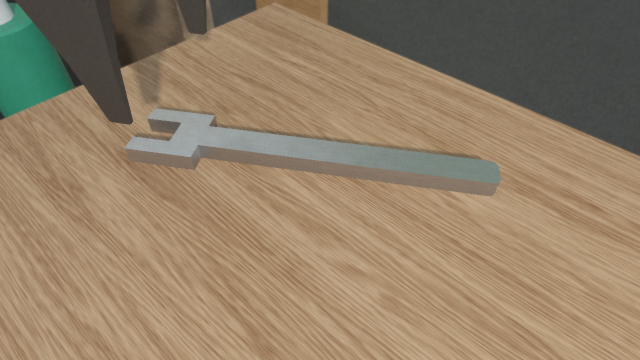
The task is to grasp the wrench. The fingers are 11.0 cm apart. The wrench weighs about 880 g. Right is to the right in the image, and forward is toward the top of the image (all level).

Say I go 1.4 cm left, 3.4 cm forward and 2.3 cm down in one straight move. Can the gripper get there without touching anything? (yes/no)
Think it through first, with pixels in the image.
Path of the gripper's tip: (165, 71) to (166, 73)
Height above the table: 8.0 cm to 5.7 cm
Nothing is in the way.
Answer: yes
